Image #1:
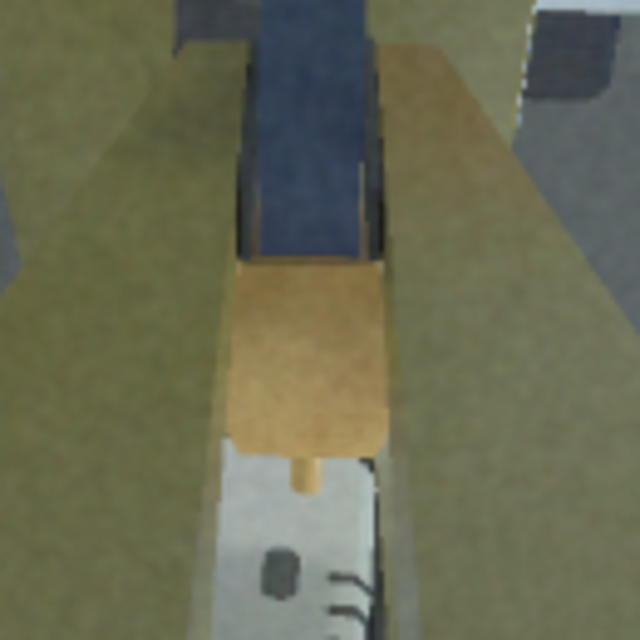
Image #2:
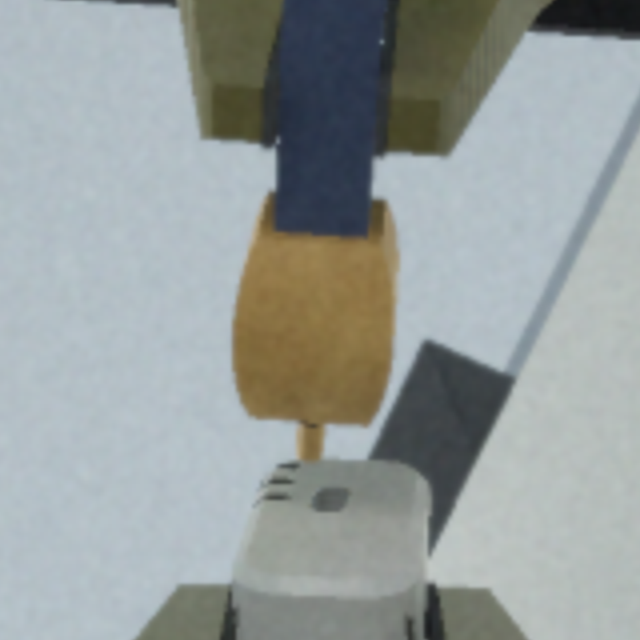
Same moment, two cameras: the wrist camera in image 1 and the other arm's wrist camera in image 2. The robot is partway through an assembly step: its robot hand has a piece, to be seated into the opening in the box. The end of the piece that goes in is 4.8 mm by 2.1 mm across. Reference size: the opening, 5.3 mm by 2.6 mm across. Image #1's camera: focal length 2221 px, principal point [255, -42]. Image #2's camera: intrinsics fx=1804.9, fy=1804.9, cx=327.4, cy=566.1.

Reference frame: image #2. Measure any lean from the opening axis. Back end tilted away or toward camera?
toward
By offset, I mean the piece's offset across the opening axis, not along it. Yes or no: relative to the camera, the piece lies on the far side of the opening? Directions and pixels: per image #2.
No
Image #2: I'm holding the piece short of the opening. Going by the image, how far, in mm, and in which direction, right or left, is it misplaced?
1.6 mm, left
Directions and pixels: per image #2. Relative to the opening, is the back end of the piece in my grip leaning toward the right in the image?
Yes
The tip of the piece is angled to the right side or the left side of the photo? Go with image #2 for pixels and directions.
It is angled to the left side.
